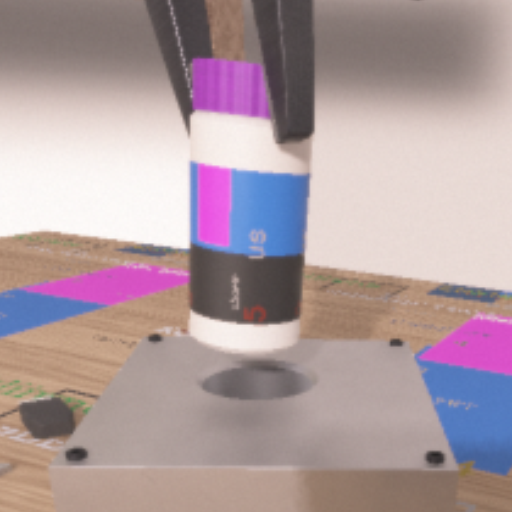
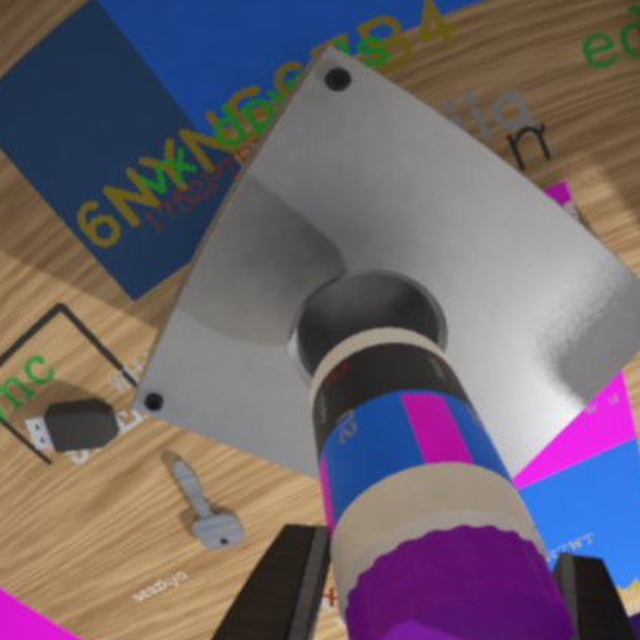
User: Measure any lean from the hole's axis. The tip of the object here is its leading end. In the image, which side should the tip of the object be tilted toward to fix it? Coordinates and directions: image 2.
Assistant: Right
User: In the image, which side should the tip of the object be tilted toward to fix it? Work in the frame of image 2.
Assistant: Right
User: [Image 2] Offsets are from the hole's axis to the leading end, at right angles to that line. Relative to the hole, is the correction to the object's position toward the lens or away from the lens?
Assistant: Toward the lens
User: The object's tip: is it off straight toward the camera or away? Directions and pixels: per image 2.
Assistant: Away, by 3°.
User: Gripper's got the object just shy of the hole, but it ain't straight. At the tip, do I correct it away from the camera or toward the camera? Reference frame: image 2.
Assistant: Toward
